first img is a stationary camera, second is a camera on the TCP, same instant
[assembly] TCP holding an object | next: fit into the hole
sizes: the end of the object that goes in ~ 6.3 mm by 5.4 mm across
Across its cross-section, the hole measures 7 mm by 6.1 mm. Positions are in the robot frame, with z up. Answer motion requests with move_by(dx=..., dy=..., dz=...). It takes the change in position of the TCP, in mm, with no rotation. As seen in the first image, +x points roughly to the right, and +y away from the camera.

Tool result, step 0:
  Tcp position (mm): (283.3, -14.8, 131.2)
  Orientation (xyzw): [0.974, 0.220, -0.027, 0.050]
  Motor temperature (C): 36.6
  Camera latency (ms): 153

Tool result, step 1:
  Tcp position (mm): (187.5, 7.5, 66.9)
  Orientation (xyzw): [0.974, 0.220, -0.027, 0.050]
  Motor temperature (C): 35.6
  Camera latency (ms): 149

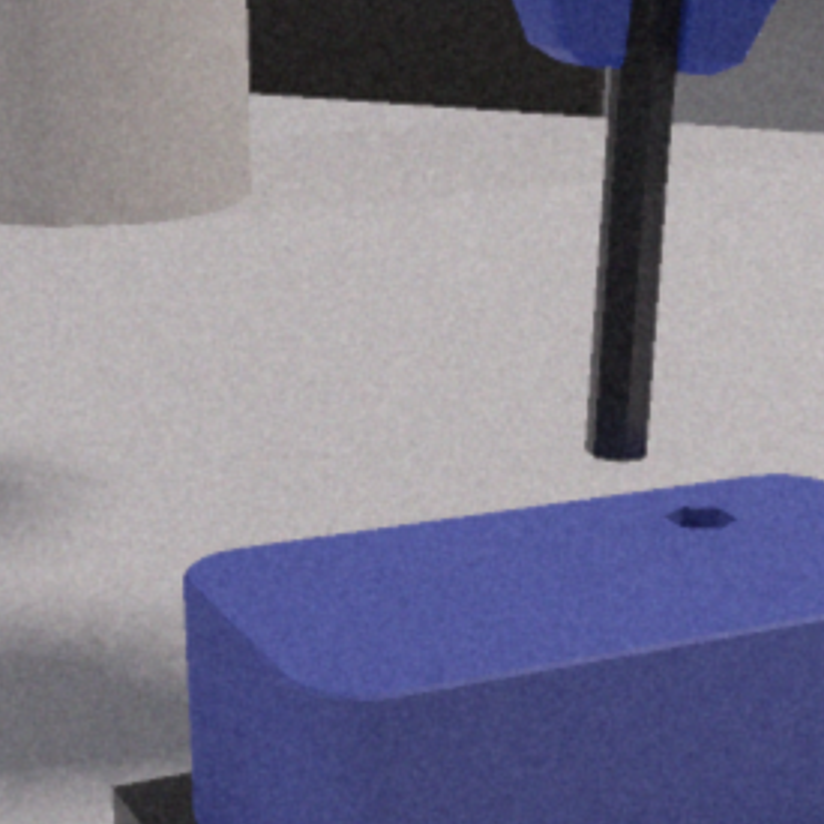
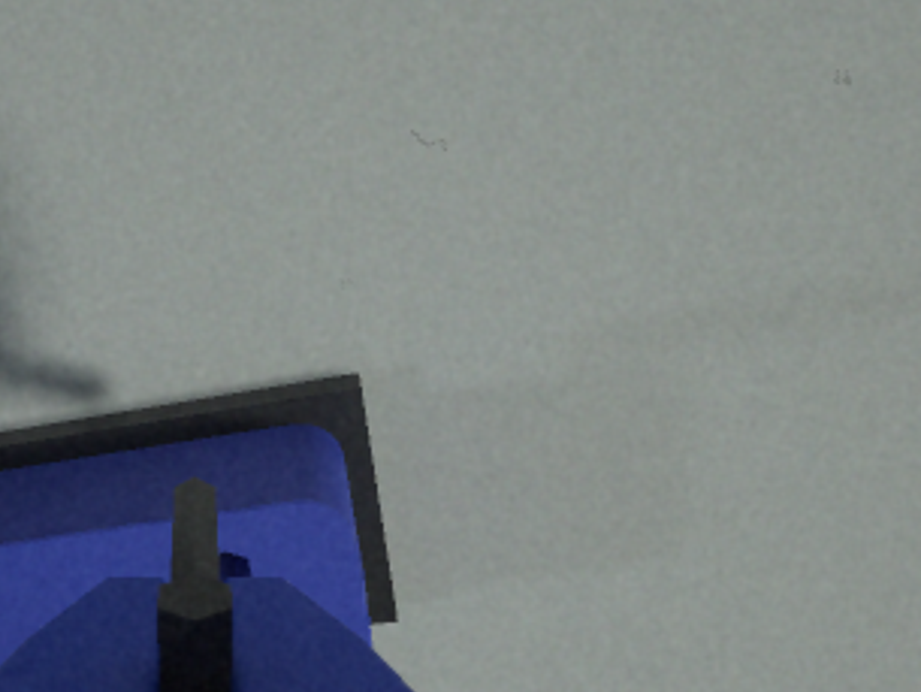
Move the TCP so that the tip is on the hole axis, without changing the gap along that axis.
move_by(dx=9.9, dy=-10.1, dz=0.0)
